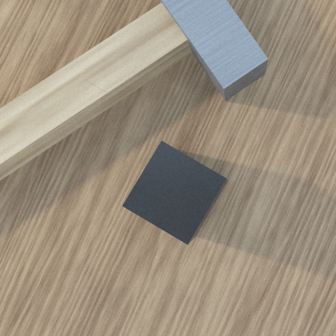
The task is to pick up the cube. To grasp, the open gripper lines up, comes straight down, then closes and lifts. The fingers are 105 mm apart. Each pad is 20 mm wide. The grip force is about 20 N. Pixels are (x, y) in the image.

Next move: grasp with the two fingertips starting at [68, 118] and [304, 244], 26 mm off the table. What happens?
It's held firmly, and lifts cleanly.
